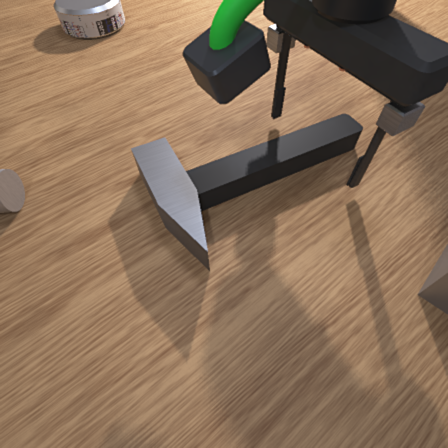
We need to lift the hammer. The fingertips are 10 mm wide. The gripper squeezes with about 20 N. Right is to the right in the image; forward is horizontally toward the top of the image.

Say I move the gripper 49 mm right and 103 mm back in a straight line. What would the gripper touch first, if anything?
The hammer
